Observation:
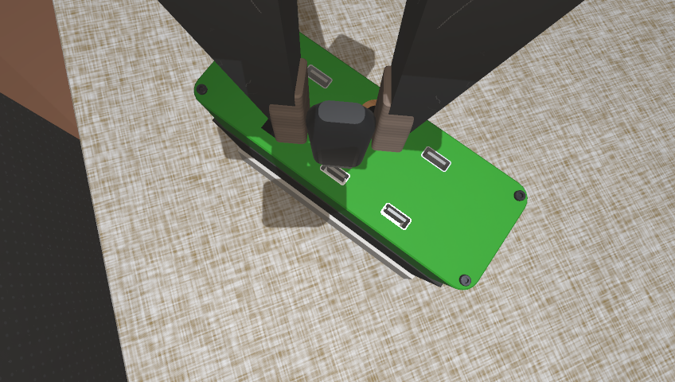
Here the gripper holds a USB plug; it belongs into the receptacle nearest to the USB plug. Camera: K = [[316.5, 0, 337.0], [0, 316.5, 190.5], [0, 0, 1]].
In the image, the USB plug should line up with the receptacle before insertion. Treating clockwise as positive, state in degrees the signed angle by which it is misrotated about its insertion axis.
-31°

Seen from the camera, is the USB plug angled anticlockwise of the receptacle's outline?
Yes

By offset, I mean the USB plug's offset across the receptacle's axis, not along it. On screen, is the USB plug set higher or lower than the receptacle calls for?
higher

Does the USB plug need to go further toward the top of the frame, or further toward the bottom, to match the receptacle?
Further toward the bottom

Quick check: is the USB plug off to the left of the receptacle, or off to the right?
It's off to the right.

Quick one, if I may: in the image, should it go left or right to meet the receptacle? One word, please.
left
